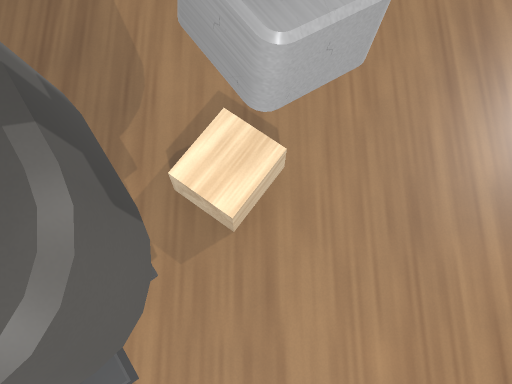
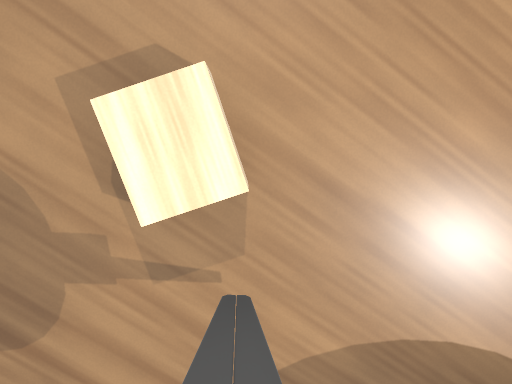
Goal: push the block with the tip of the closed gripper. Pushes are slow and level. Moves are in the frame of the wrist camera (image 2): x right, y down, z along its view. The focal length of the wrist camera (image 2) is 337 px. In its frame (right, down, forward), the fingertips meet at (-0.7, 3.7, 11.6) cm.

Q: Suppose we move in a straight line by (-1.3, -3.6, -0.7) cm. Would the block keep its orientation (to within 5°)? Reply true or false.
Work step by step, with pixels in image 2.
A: The push goes from (236, 298) to (194, 192).
In image 2, it goes mostly up.
The center of mass is at (178, 145).
The push's line passes through the center of mass.
Pushing up, through the center of mass, slides it with almost no turn.
Answer: true

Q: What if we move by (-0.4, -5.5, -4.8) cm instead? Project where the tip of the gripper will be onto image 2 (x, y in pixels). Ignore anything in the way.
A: (204, 103)

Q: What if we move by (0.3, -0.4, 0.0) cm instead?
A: (244, 287)
